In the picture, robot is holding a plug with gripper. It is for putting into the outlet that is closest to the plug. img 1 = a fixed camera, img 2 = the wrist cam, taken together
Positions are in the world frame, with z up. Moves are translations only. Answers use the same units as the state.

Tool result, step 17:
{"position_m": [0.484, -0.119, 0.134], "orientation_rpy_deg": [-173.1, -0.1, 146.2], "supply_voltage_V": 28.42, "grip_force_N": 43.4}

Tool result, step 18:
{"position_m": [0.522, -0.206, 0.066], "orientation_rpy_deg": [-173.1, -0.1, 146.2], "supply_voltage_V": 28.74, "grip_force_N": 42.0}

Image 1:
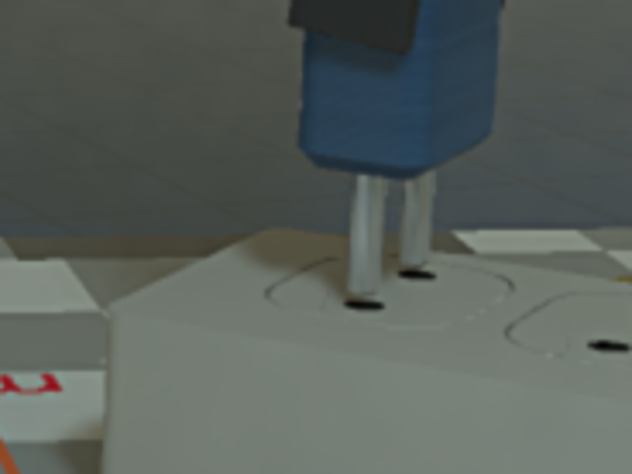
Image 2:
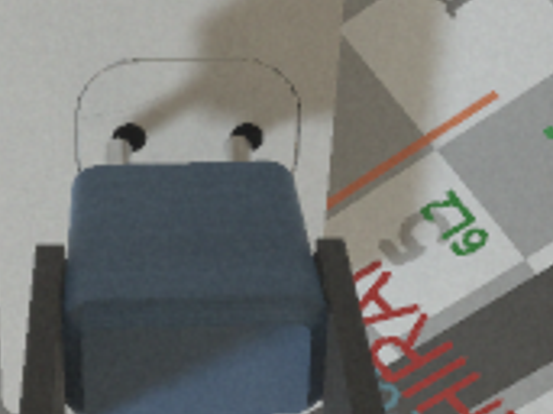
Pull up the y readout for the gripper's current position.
-0.206
